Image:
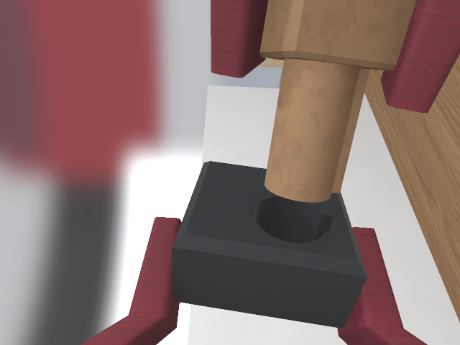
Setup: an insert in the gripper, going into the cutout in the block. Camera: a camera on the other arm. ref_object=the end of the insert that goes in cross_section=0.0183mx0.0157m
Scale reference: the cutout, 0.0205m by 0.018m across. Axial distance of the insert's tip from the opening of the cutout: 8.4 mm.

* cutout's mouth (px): (290, 217)
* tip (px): (297, 188)
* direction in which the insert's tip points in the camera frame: [-0.12, 0.94, 0.31]
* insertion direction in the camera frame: [-0.09, 0.85, 0.53]
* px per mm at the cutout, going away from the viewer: 2.4
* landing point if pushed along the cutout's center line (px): (290, 215)
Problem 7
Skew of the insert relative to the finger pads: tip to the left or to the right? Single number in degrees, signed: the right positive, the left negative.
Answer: +3
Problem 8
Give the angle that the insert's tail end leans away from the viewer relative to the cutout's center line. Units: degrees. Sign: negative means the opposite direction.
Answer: +13
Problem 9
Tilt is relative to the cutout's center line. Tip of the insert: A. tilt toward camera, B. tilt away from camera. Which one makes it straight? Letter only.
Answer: B
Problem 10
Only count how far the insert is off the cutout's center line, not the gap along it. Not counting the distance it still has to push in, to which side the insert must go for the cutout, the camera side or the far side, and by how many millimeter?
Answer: To the camera side, 0.7 mm.
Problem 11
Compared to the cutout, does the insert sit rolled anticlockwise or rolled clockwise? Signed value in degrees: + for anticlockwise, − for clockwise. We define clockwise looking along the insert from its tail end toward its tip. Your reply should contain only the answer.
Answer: +18
